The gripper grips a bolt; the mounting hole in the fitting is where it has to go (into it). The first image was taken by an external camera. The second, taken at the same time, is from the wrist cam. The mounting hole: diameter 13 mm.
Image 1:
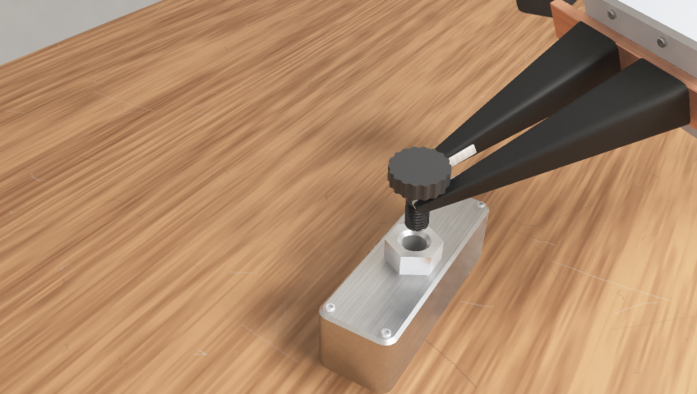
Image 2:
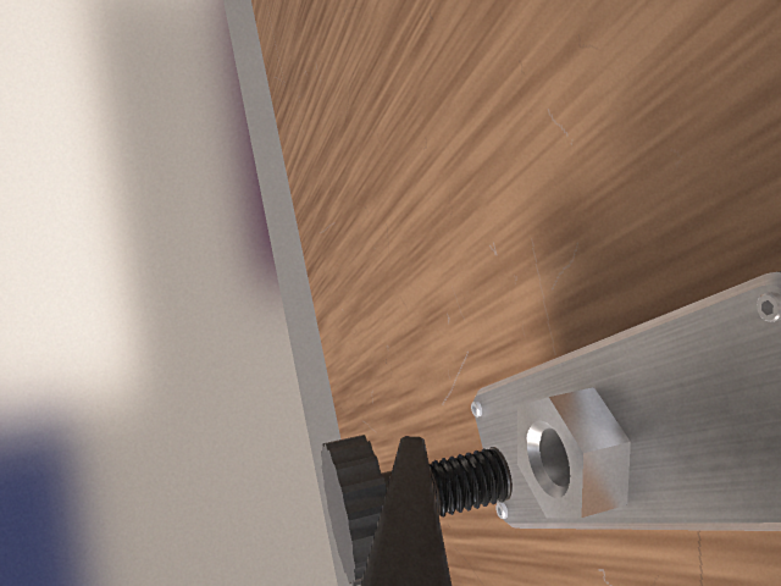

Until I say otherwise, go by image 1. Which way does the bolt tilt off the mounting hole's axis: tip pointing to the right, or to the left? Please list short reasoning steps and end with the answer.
Tip at (416, 223)
30 mm back along its center line: (419, 176)
If it were straight, that would be at (422, 172)
The difference has a component of 2.7 px to the left
At about 2.18 px/mm, that's 2.7 / 2.18 = 1.2 mm
Its back end leans asin(1.2 / 30) = 2° that way, so its tip points to the right
So: Right

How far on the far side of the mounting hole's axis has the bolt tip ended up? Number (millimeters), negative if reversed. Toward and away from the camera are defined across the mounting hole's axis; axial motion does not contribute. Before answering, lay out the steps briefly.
Image 1: tip at (416, 223), mounting hole at (414, 240)
Image 2: tip at (501, 473), mounting hole at (547, 459)
Let g be the gap along the axis, d the offset away from image 1's camera, and s the offset to the right in image 1
s ≈ 0.3 mm
In image 1 it looks 8.2 mm out along the axis: 0.77 g + 0.64 d = 8.2
In image 2 it looks 10.3 mm out along the axis: 0.87 g - 0.46 d - 0.17 s = 10.3
Solving: g = 11.4 mm, d = -0.9 mm
So: -0.9

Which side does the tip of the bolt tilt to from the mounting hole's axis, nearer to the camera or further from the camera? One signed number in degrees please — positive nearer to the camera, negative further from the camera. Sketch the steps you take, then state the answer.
Tip at (416, 223)
30 mm back along its center line: (419, 176)
If it were straight, that would be at (422, 172)
The difference has a component of 3.7 px nearer to the camera
At about 1.21 px/mm, that's 3.7 / 1.21 = 3.1 mm
Its back end leans asin(3.1 / 30) = 6° that way, so its tip points further from the camera
So: -6

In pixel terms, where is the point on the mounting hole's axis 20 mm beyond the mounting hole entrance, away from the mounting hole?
(417, 208)

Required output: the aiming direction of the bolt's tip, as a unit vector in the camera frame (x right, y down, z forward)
[0.03, 0.75, 0.67]

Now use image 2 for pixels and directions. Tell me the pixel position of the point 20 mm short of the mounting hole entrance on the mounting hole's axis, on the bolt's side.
(466, 479)

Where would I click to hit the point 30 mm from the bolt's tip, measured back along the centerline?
(367, 505)

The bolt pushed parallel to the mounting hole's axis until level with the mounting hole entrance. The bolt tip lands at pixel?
(546, 461)

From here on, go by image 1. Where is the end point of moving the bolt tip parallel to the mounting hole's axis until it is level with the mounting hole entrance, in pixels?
(414, 241)

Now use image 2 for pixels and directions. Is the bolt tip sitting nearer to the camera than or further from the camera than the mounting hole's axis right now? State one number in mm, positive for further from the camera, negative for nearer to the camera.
0.7

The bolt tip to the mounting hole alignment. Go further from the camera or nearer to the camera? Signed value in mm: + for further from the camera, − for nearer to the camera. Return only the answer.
-0.7
